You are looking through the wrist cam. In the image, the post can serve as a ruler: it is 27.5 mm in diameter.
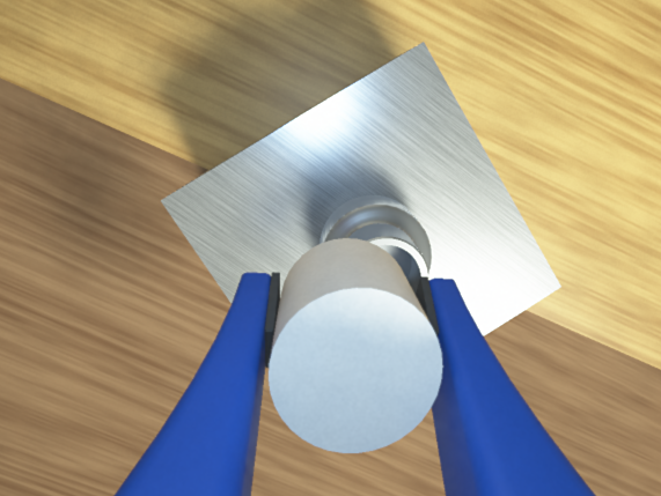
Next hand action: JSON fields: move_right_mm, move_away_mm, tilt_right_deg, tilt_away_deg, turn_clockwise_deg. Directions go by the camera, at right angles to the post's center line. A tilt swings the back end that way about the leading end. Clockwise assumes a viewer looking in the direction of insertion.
{"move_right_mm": 11.8, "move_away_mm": 9.8, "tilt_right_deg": 0, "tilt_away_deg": 0, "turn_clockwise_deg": 0}
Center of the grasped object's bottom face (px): [345, 300]
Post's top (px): [385, 280]
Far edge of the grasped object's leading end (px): [362, 357]
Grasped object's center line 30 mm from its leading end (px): [356, 370]
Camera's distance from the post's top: 14.8 cm
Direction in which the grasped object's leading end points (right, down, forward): [-0.10, -0.11, 0.99]
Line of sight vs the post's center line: 23.0°
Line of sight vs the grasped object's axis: 23.9°
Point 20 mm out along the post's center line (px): [396, 309]
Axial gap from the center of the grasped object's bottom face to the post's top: 27.3 mm
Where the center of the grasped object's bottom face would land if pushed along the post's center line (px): [339, 262]
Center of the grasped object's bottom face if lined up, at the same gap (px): [401, 322]
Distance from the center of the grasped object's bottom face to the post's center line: 15.3 mm
